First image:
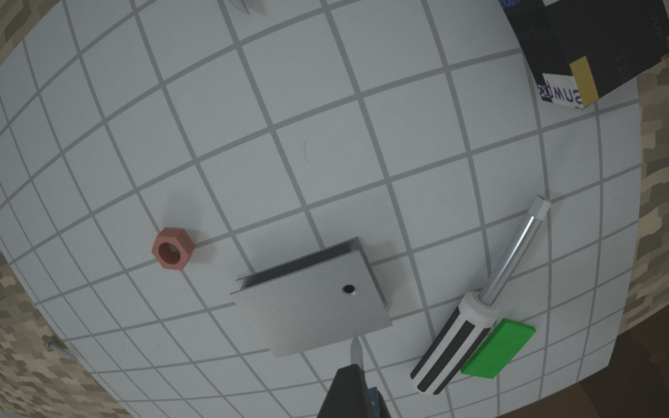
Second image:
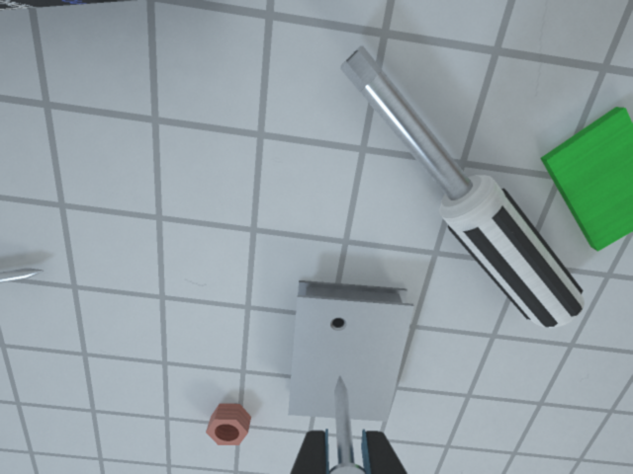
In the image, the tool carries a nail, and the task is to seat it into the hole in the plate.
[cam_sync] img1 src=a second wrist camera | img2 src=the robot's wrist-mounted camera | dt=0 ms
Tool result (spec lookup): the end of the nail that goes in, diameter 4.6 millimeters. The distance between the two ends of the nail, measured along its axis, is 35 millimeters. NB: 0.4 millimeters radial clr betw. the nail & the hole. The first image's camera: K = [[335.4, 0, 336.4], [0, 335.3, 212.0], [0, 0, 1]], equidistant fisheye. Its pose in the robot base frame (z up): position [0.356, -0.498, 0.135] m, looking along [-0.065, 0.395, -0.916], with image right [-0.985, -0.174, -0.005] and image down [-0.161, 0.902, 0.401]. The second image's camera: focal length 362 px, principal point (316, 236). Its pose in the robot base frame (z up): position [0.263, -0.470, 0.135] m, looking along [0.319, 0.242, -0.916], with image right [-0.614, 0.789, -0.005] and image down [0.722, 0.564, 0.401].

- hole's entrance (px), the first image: (349, 290)
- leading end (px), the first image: (355, 334)
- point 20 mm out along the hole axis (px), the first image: (350, 318)
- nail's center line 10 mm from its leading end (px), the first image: (356, 353)
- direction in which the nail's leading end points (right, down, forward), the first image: [0.01, -0.40, 0.92]
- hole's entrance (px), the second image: (338, 324)
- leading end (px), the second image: (340, 376)
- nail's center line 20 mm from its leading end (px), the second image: (343, 427)
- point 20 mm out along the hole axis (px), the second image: (341, 356)
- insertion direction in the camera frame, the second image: [0.01, -0.40, 0.92]
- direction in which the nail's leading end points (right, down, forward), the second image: [0.01, -0.40, 0.92]
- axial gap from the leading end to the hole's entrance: 32 mm
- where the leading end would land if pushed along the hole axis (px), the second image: (335, 319)
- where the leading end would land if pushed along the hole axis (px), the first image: (352, 286)
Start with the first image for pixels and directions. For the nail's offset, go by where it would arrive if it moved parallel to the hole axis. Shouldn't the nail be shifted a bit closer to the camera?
No
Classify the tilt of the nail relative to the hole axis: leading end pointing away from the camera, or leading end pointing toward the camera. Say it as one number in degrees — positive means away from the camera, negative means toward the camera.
0
